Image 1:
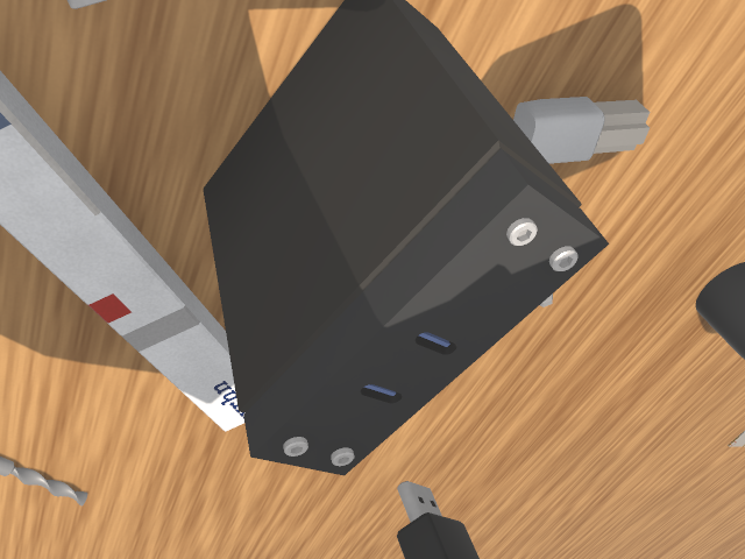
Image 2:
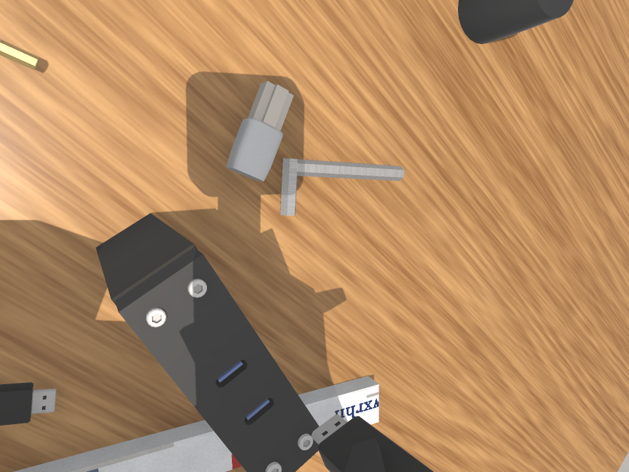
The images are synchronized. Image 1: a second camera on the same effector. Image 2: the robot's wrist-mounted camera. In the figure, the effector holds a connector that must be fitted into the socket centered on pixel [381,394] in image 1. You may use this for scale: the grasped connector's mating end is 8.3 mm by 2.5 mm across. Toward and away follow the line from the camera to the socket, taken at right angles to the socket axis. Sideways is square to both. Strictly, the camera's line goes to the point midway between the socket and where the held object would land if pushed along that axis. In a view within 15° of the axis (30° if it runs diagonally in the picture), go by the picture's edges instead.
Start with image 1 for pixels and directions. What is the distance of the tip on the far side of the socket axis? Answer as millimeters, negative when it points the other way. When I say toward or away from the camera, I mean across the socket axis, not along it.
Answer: 12.5
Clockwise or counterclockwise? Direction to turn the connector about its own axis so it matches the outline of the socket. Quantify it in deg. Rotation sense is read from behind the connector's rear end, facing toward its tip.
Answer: counterclockwise, 10 degrees
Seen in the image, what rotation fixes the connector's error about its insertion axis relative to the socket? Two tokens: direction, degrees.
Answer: anticlockwise 10
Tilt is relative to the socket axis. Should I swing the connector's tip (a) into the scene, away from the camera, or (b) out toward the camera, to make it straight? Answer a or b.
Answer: a
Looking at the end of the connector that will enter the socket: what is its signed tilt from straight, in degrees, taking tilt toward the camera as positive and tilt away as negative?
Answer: 2°
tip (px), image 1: (413, 487)
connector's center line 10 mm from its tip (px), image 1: (437, 545)
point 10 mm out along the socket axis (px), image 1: (400, 446)
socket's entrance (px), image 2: (259, 411)
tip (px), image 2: (325, 426)
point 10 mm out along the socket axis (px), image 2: (275, 432)
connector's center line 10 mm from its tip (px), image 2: (349, 446)
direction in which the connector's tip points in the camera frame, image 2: [-0.49, -0.10, 0.87]
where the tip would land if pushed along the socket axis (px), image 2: (305, 405)
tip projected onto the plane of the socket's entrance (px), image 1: (394, 432)
